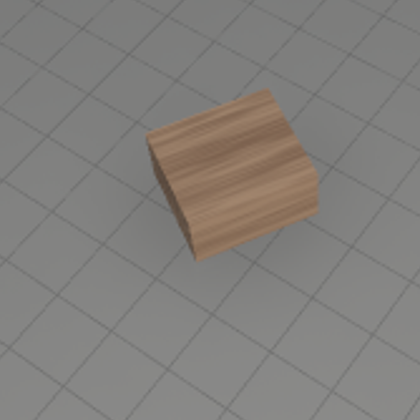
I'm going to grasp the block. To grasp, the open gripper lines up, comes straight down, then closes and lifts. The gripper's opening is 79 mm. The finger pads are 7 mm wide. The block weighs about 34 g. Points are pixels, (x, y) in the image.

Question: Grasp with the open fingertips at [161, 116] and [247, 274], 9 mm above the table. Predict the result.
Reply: It's held firmly, and lifts cleanly.
